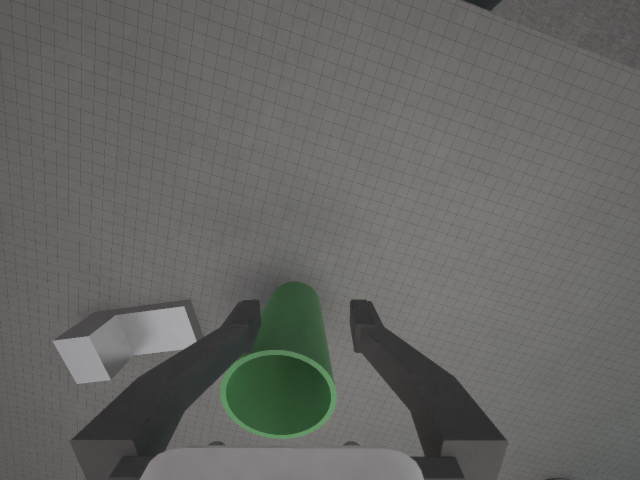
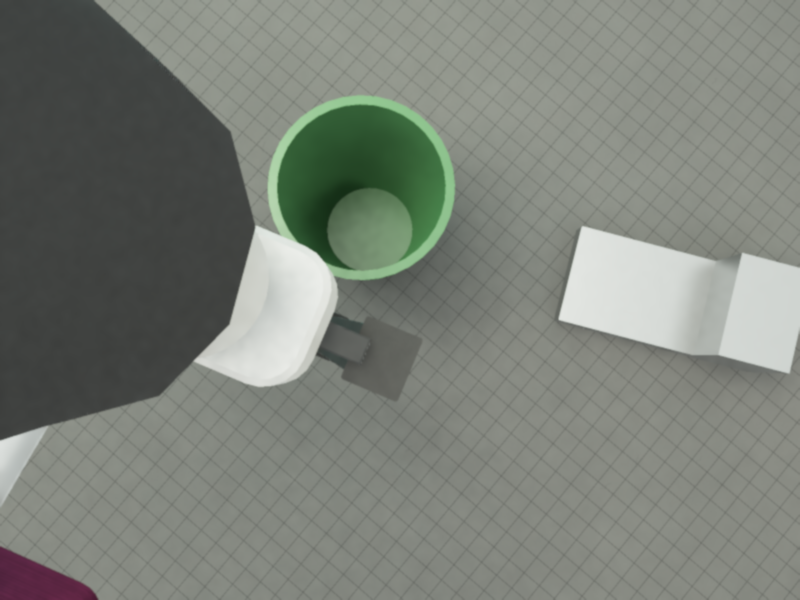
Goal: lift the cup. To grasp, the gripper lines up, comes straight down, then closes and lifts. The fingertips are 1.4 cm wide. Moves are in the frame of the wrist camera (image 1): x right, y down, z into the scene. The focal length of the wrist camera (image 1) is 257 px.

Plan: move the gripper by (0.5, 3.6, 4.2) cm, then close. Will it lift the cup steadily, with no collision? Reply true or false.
true

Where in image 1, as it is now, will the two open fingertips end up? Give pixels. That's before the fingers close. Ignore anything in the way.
(280, 345) and (350, 345)

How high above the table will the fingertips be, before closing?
7.2 cm
